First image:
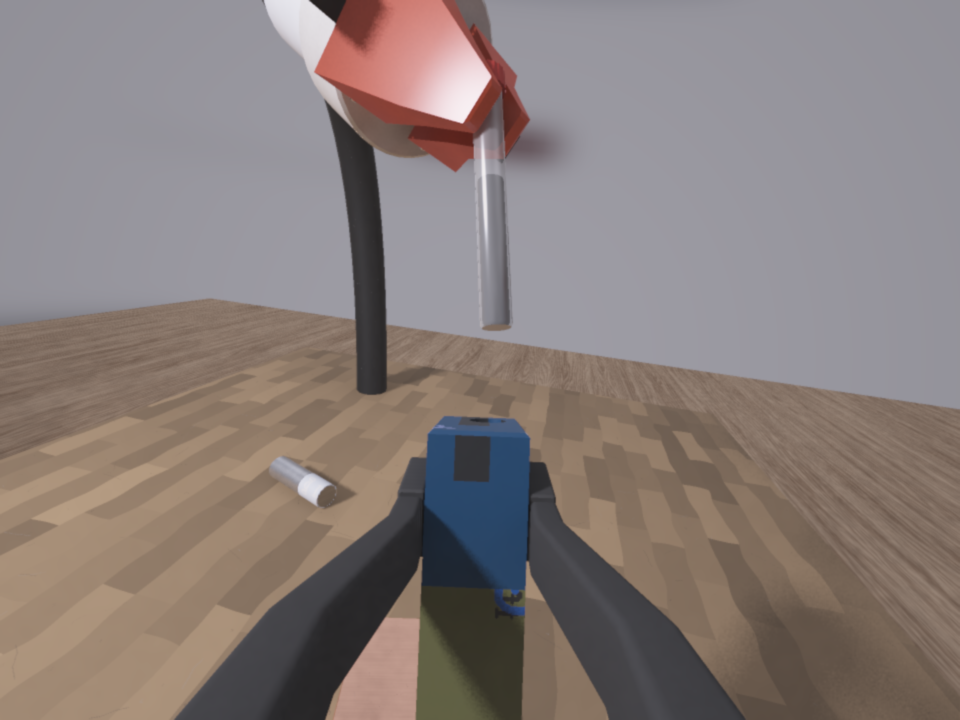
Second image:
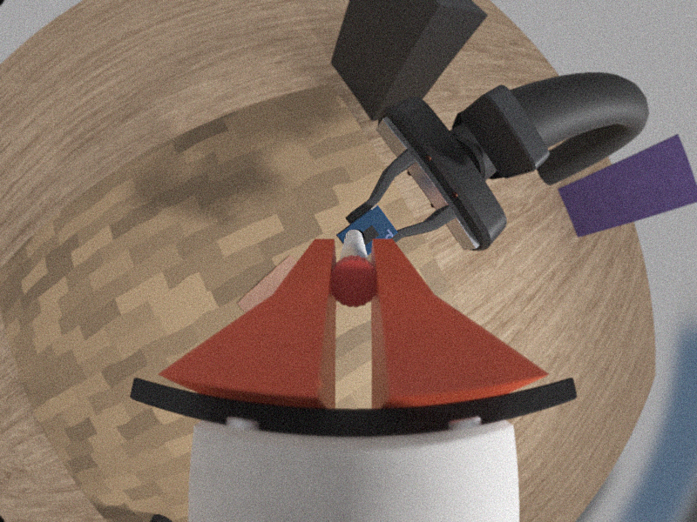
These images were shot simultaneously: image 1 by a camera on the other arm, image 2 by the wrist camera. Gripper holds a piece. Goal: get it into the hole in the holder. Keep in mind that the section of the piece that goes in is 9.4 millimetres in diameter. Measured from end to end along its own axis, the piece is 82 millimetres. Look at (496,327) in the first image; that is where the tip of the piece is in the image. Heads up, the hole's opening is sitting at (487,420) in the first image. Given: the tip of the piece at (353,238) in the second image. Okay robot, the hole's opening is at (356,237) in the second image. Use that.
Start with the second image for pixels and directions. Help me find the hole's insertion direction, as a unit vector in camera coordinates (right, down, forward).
[-0.05, -0.09, 0.99]
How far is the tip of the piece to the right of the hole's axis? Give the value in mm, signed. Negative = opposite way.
-3
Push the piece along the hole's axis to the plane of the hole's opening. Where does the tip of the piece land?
(351,237)
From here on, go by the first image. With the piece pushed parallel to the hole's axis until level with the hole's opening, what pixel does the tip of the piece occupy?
(493,419)
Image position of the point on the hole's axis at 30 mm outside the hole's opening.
(491,312)
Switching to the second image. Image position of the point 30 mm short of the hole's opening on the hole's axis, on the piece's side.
(359,237)
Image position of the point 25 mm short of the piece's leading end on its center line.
(353,245)
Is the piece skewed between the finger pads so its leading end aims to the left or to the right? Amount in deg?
0°
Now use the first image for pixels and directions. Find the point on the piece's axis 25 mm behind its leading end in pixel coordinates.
(493,244)
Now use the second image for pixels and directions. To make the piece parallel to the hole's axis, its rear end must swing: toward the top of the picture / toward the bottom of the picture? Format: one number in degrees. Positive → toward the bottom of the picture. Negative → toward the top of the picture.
-7
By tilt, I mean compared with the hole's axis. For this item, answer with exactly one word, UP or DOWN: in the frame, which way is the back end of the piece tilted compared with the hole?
DOWN
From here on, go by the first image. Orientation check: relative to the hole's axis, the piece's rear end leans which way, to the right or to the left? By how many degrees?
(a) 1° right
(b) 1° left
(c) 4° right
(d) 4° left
d
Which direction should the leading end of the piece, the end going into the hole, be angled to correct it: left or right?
left
